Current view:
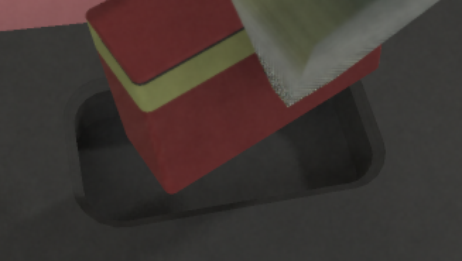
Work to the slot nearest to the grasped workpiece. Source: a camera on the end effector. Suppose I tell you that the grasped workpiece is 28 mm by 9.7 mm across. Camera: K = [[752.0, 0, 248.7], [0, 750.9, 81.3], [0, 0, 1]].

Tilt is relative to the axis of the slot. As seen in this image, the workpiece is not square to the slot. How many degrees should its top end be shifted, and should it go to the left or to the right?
12 degrees, to the right
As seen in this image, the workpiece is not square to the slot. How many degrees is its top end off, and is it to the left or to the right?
12 degrees, to the left
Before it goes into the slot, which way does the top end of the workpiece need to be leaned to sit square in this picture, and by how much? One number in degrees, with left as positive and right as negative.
-12°
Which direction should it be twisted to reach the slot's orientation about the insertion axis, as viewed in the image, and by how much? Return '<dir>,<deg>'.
clockwise,20
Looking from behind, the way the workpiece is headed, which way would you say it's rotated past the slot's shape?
Counterclockwise.
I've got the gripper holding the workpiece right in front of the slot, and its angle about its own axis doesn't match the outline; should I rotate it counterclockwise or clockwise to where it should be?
Rotate it 20° clockwise.
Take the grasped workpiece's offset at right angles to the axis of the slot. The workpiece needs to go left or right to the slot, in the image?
Left
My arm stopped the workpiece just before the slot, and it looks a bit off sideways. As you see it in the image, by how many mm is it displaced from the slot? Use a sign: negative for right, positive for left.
-2 mm
